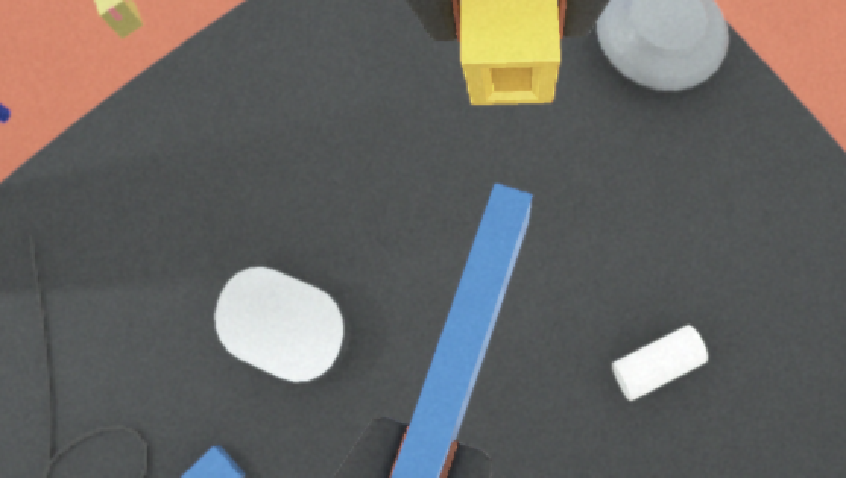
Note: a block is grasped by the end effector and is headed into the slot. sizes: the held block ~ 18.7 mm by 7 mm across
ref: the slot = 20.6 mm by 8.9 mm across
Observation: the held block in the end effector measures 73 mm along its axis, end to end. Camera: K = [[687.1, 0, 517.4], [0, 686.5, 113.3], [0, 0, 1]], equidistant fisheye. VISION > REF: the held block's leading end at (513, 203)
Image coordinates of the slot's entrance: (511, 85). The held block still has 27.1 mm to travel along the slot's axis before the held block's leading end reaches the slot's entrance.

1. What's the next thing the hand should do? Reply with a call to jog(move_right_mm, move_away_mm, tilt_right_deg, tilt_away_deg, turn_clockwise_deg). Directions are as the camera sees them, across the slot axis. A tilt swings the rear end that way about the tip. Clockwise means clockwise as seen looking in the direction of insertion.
jog(0.4, 12.1, 19, 10, 0)
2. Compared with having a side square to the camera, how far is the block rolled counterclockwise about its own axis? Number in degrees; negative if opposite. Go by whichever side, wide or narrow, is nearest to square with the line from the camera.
4
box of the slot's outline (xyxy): [489, 69, 533, 98]
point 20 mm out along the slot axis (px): (514, 176)
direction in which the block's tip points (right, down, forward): [0.30, -0.86, 0.40]
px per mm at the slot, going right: 4.6
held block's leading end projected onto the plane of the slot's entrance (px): (509, 67)
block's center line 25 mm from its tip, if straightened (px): (517, 334)
